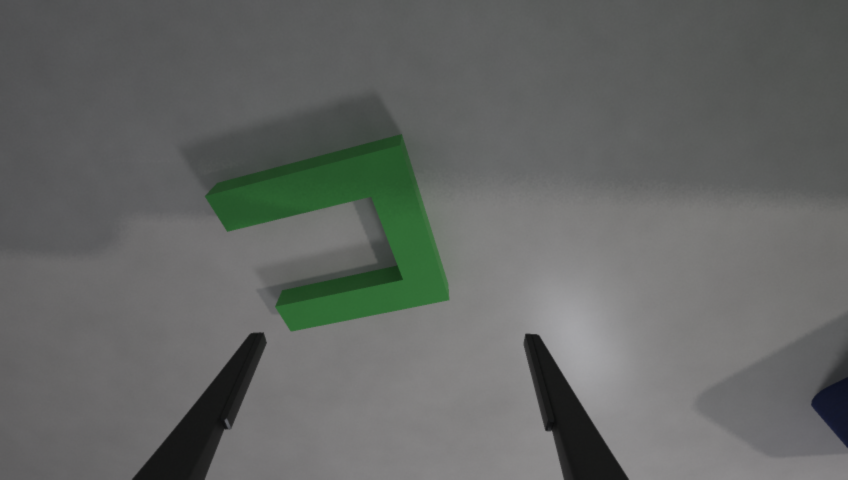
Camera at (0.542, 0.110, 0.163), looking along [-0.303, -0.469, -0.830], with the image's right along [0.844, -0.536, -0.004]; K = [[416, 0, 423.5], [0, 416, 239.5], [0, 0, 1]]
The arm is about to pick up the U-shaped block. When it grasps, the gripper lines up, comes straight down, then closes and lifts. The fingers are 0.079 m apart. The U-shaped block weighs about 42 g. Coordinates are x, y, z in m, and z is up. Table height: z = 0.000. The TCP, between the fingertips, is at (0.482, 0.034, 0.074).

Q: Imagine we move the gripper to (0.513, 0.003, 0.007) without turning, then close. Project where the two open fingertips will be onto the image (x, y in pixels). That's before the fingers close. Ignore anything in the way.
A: (410, 240) and (585, 241)

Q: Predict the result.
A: A finger hits the U-shaped block on the way in.
